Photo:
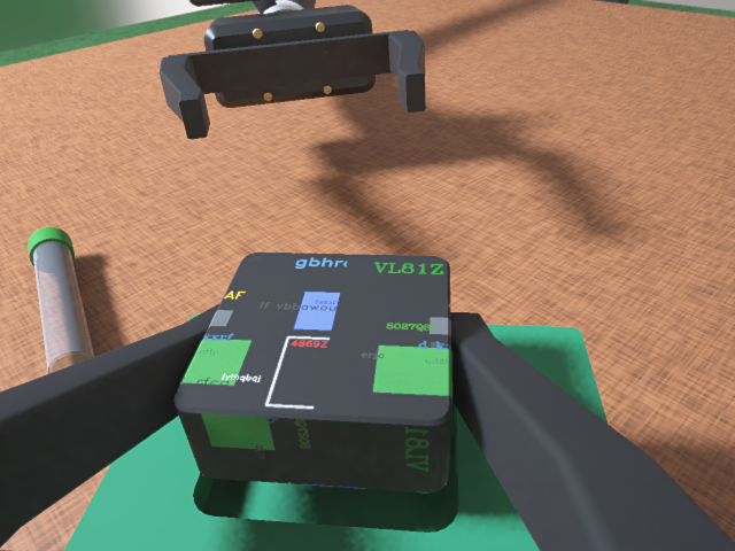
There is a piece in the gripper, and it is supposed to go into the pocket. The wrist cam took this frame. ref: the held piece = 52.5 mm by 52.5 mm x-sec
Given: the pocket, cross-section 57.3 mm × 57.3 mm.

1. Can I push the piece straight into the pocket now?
Yes. It's lined up and straight, so guide it straight in.
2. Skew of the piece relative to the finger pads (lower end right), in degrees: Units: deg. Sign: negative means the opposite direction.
0
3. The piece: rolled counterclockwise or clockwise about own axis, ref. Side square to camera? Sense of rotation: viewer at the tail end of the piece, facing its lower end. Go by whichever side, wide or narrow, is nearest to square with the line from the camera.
clockwise
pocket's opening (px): (338, 414)
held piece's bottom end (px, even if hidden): (336, 389)
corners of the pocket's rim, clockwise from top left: (255, 331), (454, 338), (459, 535), (184, 514)
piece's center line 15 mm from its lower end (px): (331, 344)
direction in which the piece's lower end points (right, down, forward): [0.05, 0.80, 0.59]
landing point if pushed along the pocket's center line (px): (338, 409)
